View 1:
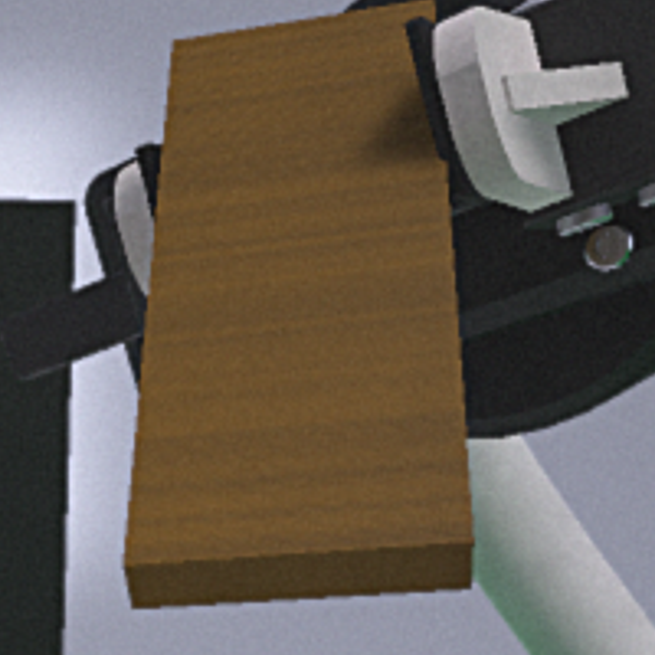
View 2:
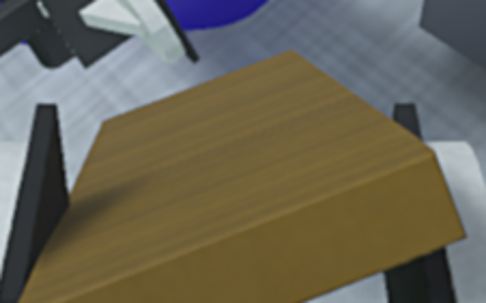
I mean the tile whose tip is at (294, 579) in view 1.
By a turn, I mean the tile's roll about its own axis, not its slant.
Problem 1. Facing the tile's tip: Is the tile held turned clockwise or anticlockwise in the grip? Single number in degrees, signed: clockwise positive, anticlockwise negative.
20
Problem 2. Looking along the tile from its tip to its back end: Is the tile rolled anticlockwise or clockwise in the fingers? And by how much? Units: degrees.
clockwise, 20°
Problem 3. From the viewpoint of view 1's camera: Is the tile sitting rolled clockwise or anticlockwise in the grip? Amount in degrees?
clockwise, 20°
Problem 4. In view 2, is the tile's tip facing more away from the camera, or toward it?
away
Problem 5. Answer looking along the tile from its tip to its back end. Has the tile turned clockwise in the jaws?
yes
